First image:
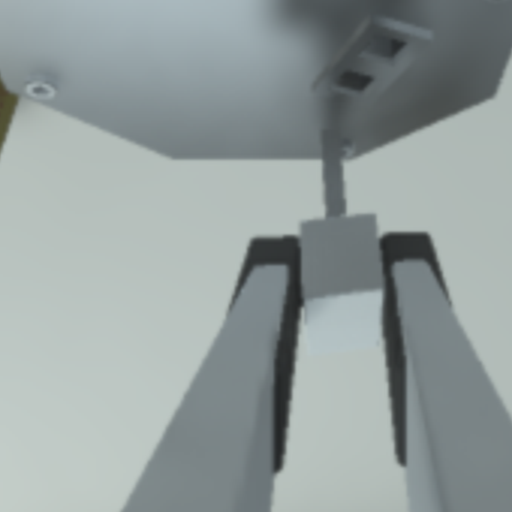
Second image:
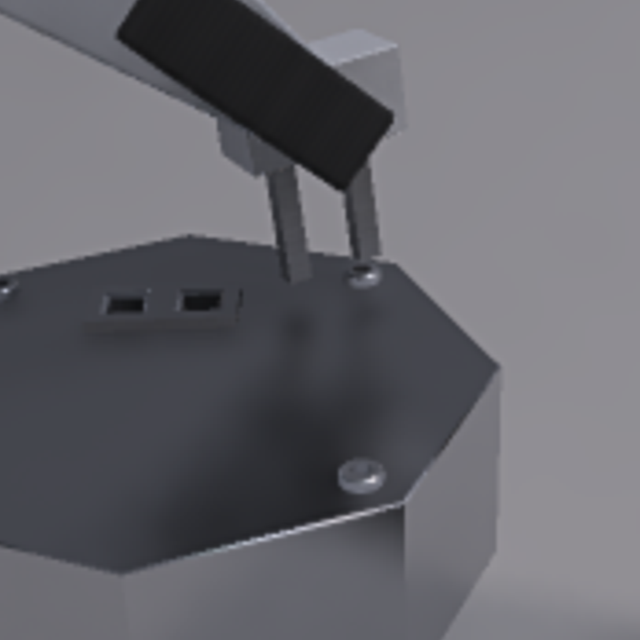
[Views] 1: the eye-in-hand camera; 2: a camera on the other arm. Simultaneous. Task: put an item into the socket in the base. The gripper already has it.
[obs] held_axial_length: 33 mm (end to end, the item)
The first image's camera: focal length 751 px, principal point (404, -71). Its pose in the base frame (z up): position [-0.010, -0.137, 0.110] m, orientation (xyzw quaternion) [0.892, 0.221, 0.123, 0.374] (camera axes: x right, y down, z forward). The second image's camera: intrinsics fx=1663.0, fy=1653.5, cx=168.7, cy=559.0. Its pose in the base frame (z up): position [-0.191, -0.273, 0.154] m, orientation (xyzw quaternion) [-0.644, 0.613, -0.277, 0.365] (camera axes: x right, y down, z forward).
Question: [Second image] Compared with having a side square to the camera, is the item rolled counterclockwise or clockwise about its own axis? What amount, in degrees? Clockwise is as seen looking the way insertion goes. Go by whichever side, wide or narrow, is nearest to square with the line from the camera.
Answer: Counterclockwise, 21.2 degrees

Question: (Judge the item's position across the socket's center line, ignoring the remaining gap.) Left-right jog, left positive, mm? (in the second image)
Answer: 26.9 mm

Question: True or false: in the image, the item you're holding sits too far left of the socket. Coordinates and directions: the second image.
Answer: False

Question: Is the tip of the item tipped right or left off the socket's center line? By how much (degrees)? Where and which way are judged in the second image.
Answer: Right, 5.5 degrees

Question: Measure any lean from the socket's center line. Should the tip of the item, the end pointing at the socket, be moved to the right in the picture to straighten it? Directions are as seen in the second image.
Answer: No

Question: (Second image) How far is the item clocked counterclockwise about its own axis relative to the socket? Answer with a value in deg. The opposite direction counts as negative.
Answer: 25.6

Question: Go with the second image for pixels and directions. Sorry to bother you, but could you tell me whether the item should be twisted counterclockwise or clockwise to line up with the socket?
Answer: Clockwise

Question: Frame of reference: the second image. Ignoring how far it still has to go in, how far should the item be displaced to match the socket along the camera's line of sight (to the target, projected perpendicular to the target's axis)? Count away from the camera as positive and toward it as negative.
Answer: -2.3 mm
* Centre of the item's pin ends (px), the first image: (330, 151)
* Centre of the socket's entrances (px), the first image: (369, 67)
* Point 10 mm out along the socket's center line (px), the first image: (371, 117)
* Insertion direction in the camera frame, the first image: [-0.05, -0.72, 0.69]
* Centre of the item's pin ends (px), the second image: (331, 266)
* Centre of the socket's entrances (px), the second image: (162, 301)
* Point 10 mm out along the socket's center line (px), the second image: (156, 242)
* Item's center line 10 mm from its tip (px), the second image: (323, 206)
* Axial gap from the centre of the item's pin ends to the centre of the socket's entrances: 2.5 mm
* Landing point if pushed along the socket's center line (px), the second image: (332, 280)
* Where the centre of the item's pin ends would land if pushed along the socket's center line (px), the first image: (330, 139)
